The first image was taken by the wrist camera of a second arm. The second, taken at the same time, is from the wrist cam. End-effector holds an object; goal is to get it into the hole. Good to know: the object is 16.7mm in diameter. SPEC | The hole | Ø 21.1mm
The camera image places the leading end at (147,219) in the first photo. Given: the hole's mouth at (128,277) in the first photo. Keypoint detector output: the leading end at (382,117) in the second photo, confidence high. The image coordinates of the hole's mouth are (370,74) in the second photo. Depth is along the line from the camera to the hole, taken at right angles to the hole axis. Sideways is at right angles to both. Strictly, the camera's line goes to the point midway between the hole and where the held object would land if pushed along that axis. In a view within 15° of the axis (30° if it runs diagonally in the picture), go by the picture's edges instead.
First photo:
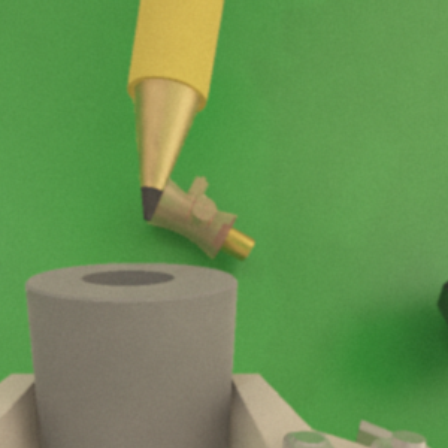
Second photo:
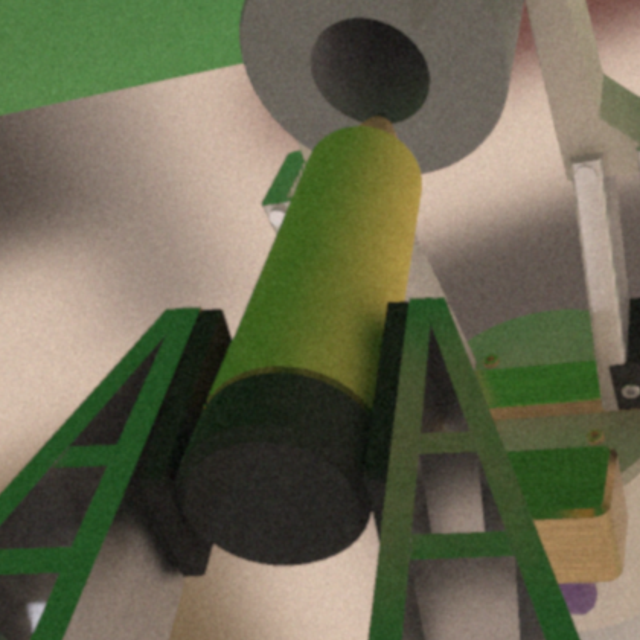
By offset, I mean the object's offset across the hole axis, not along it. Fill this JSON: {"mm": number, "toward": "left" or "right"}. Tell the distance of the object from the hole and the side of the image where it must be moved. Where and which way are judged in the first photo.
{"mm": 4.4, "toward": "left"}

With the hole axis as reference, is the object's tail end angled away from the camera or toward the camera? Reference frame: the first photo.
Away

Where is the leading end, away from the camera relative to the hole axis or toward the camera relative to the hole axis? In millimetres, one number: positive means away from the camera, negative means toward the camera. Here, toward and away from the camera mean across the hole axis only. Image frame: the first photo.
-1.1

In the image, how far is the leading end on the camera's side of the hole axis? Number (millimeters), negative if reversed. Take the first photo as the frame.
1.1

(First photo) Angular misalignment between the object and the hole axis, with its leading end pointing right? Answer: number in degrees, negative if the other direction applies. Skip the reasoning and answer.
-10
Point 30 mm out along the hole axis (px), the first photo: (124,131)
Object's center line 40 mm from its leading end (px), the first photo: (178,24)
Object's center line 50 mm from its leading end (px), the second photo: (340,267)
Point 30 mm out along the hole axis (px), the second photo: (332,184)
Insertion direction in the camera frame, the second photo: [0.10, -0.77, 0.63]
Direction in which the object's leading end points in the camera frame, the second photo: [-0.01, -0.59, 0.81]
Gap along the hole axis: 12.6 mm
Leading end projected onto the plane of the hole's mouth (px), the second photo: (395,74)
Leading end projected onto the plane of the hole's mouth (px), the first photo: (147,278)

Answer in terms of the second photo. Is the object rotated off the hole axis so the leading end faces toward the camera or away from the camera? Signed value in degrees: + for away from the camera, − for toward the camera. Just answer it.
16
